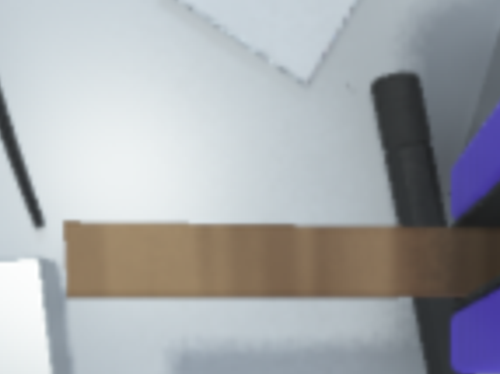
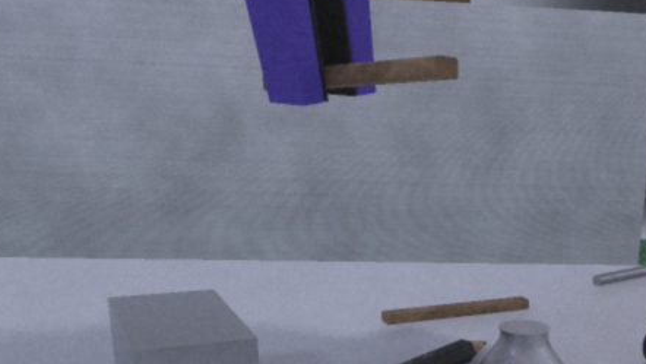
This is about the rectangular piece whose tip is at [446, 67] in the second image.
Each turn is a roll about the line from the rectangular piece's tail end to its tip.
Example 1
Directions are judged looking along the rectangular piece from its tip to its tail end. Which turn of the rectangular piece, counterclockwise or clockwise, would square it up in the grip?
Counterclockwise
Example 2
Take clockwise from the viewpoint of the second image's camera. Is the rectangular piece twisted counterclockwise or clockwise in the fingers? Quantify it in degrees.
Clockwise, 11.4°
